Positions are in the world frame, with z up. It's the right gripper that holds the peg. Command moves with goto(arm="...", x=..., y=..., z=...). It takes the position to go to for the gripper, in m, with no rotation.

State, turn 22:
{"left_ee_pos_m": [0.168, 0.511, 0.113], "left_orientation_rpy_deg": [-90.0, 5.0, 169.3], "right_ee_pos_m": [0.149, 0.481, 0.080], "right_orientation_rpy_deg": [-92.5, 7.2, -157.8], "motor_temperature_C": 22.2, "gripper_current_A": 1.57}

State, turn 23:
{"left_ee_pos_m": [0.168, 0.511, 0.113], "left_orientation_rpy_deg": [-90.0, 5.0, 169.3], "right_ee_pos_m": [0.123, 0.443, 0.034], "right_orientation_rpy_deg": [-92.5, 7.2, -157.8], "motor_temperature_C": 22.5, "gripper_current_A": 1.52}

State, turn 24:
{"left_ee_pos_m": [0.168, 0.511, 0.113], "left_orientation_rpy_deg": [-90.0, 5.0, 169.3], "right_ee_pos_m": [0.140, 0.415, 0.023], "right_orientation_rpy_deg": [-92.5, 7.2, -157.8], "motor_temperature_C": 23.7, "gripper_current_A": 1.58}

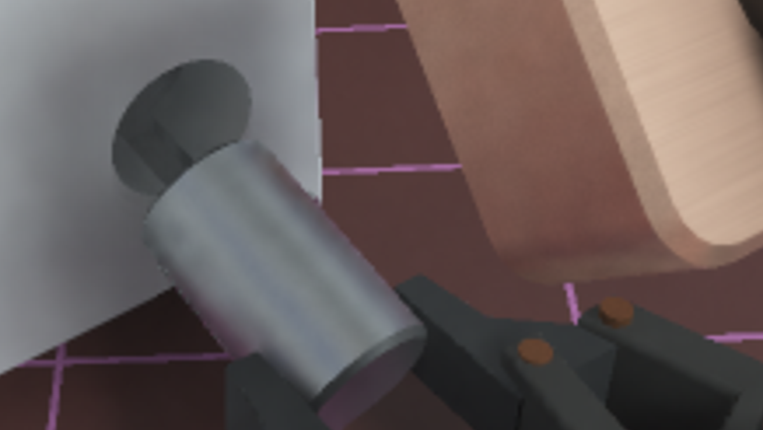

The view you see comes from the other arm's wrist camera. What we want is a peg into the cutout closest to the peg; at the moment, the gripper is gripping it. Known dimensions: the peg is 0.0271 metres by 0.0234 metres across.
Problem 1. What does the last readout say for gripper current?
1.58 A
